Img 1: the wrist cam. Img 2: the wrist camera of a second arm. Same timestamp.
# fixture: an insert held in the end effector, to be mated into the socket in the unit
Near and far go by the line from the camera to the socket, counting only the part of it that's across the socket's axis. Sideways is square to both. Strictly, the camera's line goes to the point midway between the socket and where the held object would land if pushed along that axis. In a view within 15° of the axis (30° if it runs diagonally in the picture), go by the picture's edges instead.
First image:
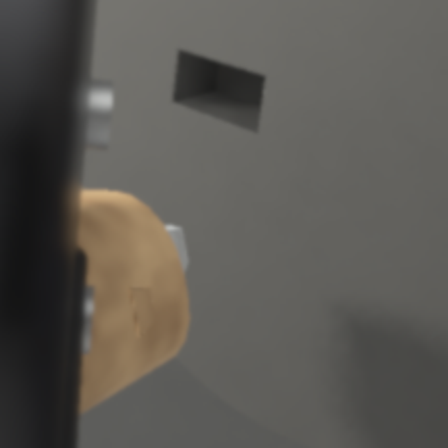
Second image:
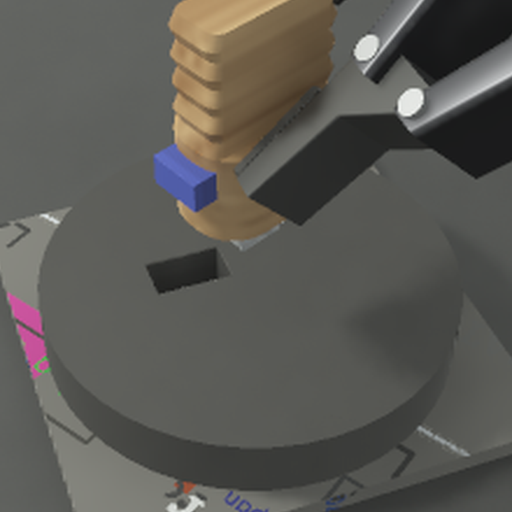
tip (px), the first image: (158, 242)
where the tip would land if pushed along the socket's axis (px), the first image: (250, 200)
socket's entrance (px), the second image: (188, 269)
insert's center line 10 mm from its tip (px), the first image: (105, 266)
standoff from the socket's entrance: 22 mm
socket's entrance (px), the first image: (216, 90)
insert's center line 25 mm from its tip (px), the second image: (254, 137)
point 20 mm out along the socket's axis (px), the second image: (186, 202)
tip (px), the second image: (253, 233)
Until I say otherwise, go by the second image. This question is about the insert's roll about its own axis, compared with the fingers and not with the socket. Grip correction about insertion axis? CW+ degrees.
+21.3°
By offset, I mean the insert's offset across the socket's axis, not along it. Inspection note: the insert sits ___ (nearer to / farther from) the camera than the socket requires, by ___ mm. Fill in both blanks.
Nearer to, 11 mm
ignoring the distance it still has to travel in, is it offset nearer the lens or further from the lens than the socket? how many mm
nearer the lens, 11 mm
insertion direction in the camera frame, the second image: [0.03, 0.74, 0.68]
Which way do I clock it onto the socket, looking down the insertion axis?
Clockwise
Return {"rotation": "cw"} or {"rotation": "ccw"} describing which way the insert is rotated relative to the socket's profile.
{"rotation": "ccw"}
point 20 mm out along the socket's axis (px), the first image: (130, 113)
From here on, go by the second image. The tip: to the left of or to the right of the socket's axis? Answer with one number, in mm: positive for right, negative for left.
14
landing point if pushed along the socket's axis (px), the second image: (251, 308)
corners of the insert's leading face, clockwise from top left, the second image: (227, 239), (263, 216), (279, 228), (243, 251)
